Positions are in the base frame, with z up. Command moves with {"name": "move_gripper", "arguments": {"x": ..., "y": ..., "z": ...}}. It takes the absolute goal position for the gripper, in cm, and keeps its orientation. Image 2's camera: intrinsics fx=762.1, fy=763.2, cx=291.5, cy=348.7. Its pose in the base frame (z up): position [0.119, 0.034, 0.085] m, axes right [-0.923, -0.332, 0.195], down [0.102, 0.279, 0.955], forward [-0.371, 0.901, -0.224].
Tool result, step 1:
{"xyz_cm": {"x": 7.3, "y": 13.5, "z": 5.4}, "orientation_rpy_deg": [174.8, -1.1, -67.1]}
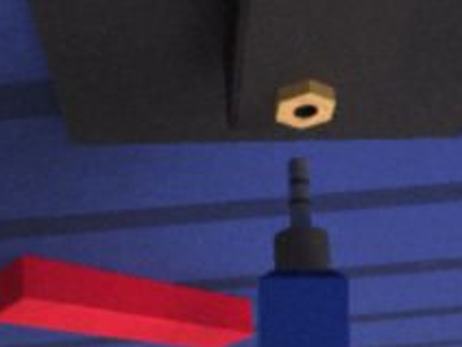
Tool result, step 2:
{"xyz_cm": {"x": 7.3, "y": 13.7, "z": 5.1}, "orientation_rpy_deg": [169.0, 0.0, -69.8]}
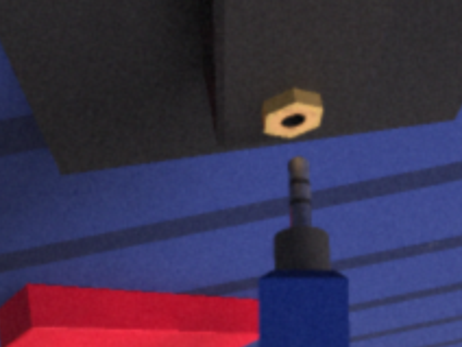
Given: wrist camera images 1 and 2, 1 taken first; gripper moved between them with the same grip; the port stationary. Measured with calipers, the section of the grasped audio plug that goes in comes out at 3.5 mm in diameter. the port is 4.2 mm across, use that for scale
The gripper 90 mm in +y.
{"name": "move_gripper", "arguments": {"x": 7.3, "y": 22.7, "z": 5.1}}
